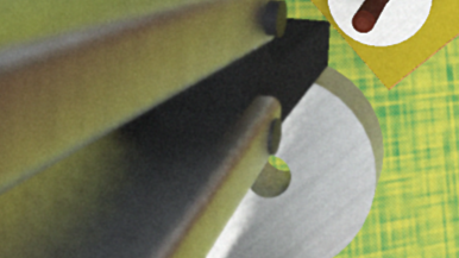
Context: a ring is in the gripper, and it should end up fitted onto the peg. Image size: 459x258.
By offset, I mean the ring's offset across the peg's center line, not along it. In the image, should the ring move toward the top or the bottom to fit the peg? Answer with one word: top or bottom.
top
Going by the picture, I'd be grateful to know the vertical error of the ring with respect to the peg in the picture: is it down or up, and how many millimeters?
Down, 4 mm
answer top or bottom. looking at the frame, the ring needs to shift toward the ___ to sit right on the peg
top
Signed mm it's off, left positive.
2 mm
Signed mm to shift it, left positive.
-2 mm
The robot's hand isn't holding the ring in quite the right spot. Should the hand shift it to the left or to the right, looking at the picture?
It should shift it to the right.
